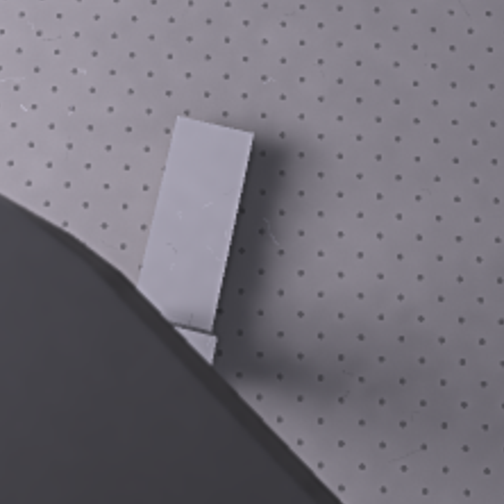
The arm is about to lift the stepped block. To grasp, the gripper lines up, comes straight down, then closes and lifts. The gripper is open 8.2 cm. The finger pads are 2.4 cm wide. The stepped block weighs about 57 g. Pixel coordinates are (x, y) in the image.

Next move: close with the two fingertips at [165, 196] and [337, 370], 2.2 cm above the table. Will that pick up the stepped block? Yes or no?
No
